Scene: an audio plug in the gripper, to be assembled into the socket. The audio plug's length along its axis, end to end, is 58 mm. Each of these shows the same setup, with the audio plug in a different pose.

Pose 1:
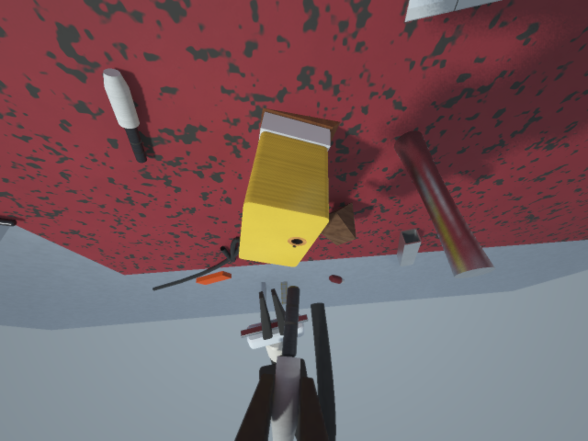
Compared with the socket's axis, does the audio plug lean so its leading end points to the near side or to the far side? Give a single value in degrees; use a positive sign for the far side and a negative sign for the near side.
0
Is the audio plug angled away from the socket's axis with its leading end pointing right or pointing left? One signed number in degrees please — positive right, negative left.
0
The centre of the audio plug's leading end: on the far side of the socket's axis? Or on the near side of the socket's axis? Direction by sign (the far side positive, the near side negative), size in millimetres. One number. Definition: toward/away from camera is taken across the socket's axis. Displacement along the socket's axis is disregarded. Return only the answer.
0.0
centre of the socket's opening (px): [297, 241]

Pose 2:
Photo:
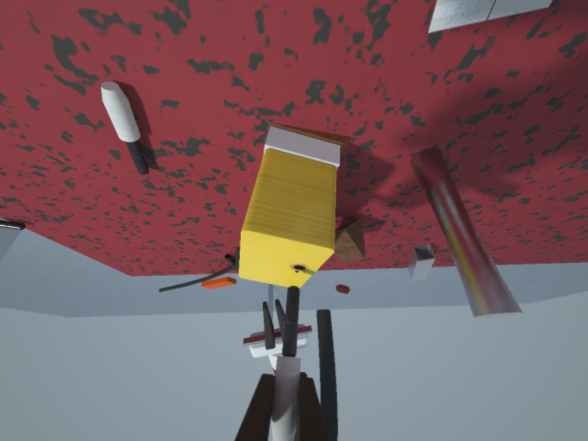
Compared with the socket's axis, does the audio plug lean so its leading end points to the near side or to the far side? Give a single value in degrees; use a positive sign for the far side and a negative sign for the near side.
0
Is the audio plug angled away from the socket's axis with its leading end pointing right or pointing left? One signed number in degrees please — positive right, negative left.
-3
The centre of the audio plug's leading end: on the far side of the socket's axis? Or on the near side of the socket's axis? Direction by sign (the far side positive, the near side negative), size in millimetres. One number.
0.7
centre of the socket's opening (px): [299, 267]

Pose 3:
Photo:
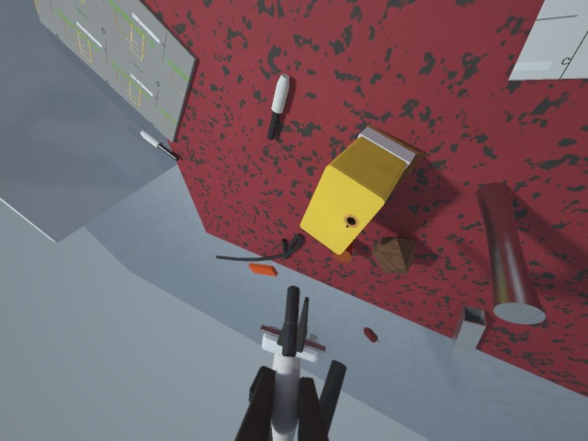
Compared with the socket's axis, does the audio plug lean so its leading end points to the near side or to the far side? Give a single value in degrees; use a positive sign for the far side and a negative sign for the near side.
-6
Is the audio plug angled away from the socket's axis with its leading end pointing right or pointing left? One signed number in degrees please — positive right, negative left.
-32
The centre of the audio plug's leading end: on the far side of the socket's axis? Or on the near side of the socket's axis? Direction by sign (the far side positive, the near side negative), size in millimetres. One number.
-0.9
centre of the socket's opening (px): [351, 221]

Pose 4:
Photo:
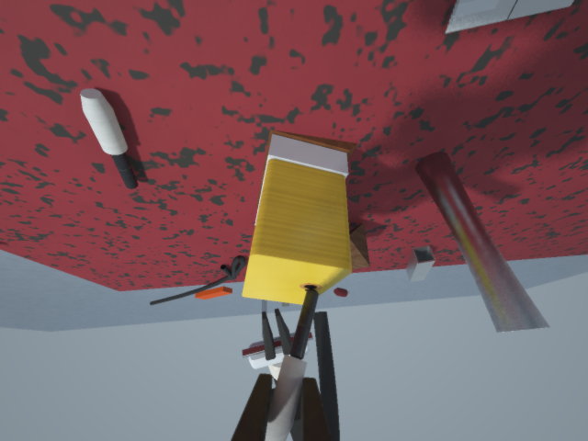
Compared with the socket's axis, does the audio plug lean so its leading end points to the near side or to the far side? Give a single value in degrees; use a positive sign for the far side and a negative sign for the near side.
1
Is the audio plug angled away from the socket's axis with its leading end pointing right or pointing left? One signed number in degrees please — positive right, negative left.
13
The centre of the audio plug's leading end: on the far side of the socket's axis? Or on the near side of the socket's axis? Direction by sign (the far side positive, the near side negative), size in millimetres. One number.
4.4
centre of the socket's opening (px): [310, 286]

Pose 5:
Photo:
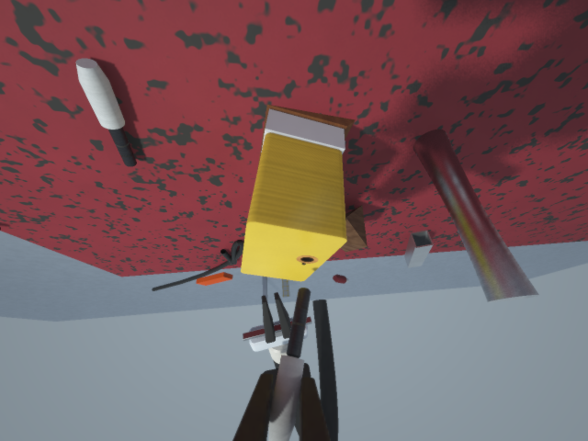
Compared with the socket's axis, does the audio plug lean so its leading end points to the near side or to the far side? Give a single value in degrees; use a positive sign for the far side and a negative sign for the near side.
4
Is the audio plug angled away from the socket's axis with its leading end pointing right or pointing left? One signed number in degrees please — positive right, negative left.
7
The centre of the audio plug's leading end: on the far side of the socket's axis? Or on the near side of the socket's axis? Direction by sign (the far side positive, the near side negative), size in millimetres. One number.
9.3
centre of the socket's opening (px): [307, 259]

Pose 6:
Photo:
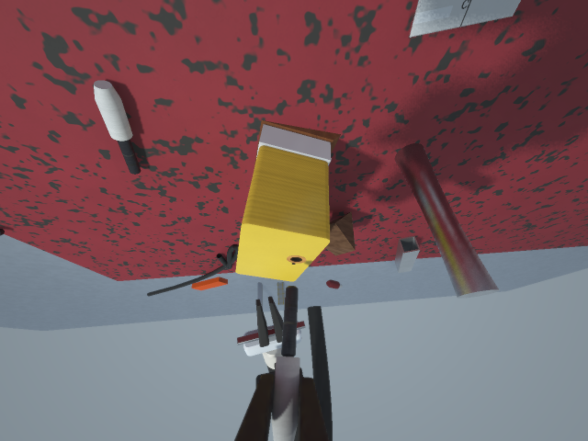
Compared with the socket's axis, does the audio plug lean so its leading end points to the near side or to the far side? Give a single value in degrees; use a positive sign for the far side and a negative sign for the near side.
0
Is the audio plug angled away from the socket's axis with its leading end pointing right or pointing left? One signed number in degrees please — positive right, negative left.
-1
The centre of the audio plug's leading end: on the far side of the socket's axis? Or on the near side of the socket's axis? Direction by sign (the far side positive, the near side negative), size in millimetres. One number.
-1.9
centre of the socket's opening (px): [296, 259]

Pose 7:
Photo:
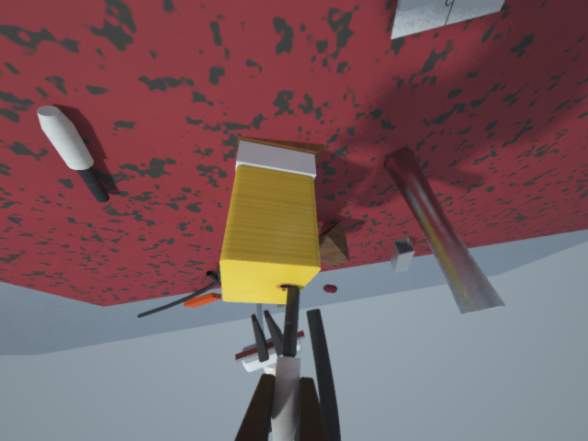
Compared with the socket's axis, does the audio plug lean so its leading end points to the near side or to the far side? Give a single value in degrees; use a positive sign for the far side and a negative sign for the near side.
0
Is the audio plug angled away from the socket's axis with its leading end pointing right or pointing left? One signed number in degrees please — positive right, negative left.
5
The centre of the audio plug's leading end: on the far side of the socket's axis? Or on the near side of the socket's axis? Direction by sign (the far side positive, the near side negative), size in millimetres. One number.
0.5
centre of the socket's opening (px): [286, 286]

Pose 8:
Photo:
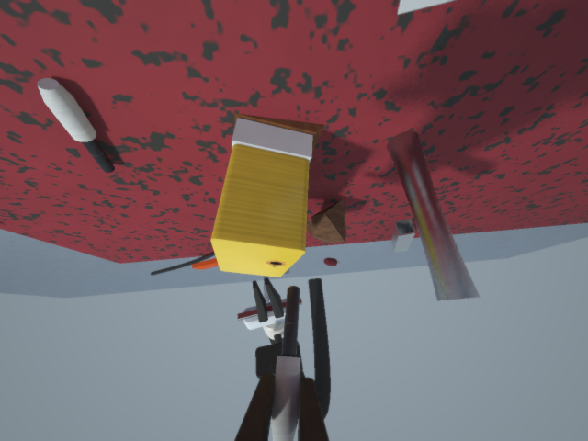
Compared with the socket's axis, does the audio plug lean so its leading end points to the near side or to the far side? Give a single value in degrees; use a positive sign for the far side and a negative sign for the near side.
8
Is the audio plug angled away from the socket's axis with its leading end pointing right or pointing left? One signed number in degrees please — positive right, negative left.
1
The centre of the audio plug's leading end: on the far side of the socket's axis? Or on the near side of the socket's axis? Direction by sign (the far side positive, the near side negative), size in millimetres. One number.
-3.5
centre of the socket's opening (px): [276, 263]
